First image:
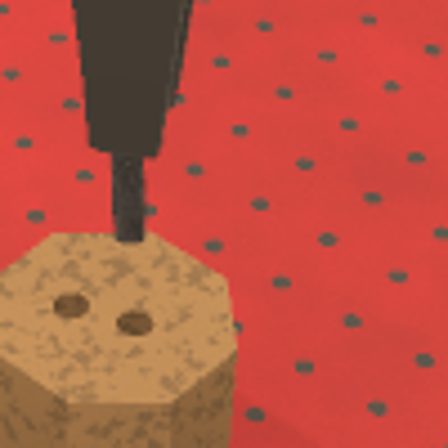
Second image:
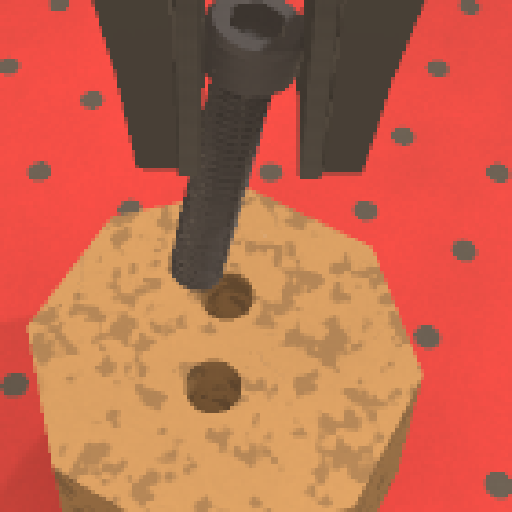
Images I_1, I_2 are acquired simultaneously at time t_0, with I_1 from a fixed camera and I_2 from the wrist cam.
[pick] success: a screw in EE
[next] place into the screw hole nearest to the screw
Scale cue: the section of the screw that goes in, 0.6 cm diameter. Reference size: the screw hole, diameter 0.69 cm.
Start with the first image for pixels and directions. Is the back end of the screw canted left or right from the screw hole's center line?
Left

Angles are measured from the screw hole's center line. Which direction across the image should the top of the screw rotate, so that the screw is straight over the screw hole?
Right

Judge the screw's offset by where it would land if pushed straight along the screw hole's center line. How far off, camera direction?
1.7 mm too close to the camera.

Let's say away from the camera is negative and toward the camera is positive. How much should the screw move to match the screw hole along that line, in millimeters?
-1.7 mm

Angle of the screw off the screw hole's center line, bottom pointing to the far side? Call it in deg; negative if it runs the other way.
-10

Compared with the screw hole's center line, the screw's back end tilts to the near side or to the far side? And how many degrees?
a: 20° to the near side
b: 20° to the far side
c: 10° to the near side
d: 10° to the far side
d

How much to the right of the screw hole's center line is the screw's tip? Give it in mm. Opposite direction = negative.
-1.7

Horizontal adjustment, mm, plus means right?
1.7 mm
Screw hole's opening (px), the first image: (135,323)
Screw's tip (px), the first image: (130,236)
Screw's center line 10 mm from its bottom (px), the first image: (128,189)
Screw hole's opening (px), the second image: (213,386)
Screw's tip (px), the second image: (195,269)
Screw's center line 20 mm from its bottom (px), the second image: (227,141)
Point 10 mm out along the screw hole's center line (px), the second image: (213,345)
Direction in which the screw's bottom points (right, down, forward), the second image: [-0.18, 0.73, 0.66]
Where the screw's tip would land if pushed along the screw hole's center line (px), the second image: (197,375)
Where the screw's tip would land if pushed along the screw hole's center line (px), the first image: (125,329)

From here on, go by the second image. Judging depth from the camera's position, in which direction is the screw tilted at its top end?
Away from the camera's position

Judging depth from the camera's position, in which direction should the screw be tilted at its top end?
Toward the camera's position
